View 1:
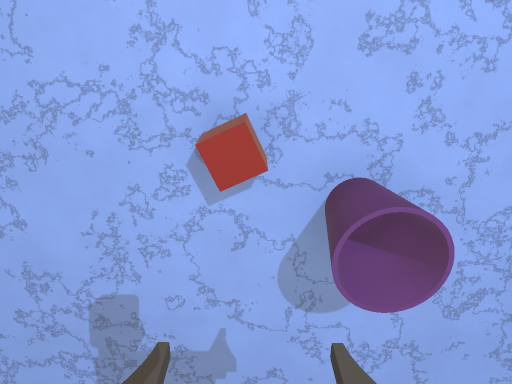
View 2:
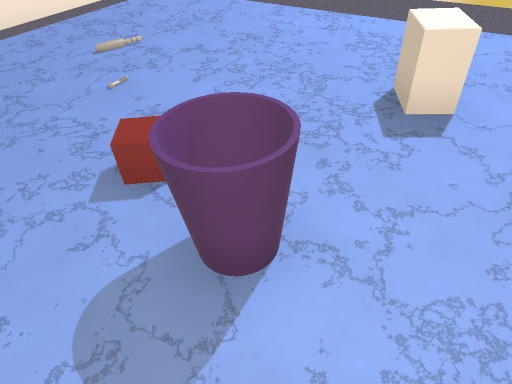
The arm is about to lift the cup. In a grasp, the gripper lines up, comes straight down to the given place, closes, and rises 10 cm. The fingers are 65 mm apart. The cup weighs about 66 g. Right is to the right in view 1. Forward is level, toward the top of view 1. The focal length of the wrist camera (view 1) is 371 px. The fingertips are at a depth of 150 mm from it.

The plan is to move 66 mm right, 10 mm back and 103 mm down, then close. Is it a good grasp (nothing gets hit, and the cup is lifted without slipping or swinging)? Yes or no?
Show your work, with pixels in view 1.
Open fingertips: [301, 245] and [397, 245]
Their height above the table: 77 mm
Way in: clear.
The fingers overlap it by 14 mm from their tips.
Width at the pads: 5 mm
Once gripped, the pads press on it head-on.
Weight: about 66 g
Center of mass: [370, 229], 37 mm horizontally from the middle of where it's gripped
The pads can hold that.
Answer: Yes

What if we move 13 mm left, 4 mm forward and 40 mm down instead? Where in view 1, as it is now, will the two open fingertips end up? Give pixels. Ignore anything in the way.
[161, 282] and [290, 283]

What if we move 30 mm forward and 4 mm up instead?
[160, 292] and [338, 293]
